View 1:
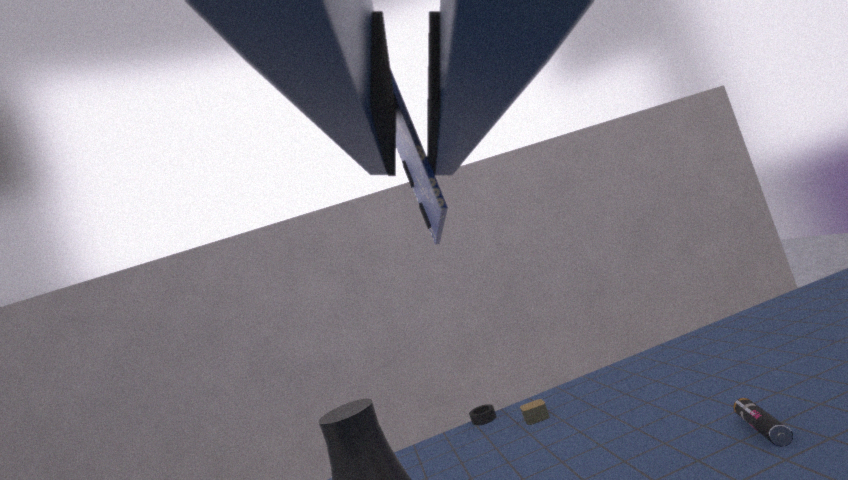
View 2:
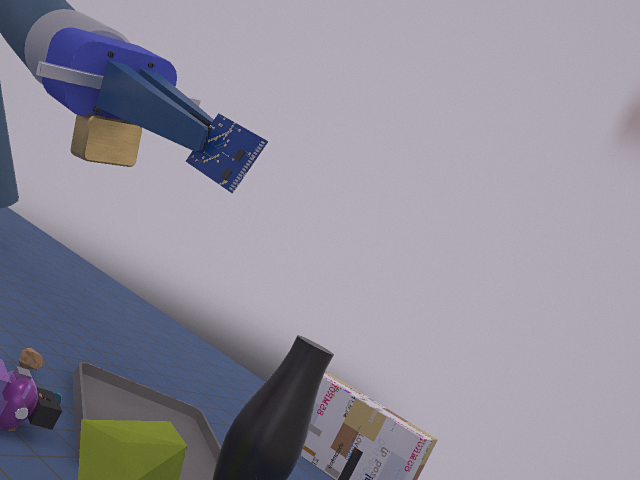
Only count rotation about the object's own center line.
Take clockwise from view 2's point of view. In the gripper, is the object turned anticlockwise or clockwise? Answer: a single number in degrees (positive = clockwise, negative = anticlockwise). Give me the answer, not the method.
22
